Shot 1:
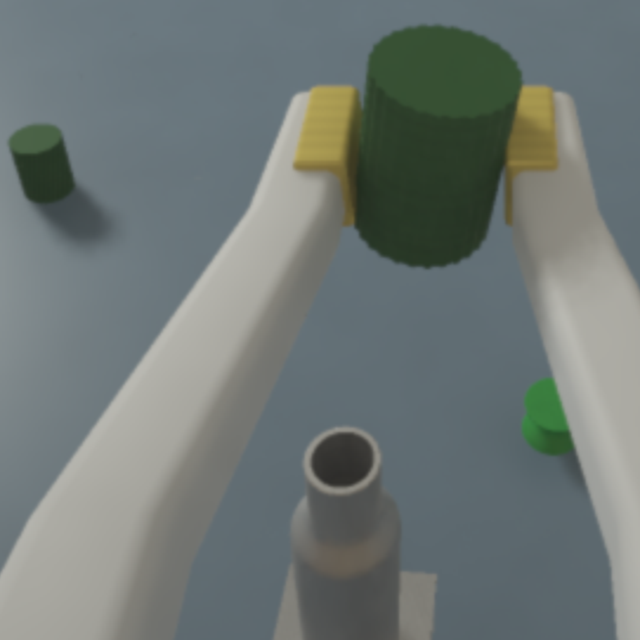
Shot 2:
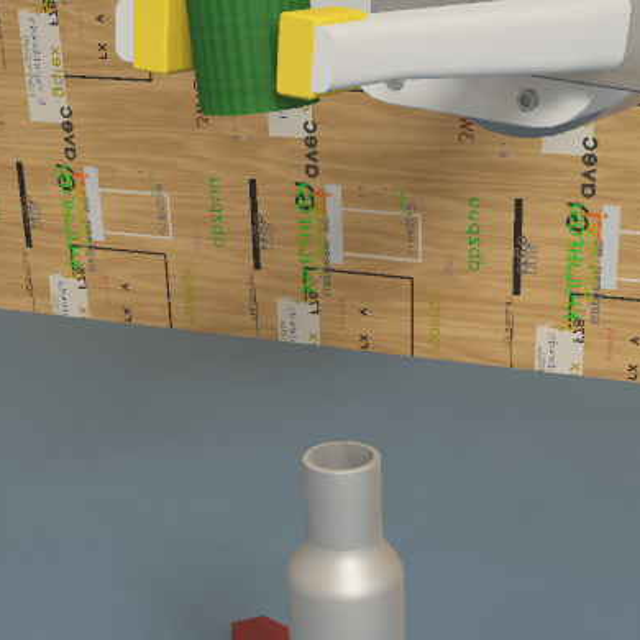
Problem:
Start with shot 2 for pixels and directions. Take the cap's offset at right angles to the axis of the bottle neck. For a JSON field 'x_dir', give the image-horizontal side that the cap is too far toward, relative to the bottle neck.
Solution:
left
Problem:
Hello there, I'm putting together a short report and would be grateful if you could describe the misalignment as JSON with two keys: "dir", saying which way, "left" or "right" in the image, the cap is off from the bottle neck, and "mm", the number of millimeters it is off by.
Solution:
{"dir": "left", "mm": 12.5}
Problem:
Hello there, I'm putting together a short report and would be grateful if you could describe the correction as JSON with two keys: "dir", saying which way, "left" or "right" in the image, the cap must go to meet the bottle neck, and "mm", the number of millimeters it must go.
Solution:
{"dir": "right", "mm": 12.5}
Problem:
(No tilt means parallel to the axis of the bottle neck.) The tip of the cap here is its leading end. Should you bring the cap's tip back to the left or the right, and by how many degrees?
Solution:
The left, 4°
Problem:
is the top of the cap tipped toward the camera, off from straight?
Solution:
no
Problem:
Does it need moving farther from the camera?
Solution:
No.
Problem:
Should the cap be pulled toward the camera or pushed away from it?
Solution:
pulled
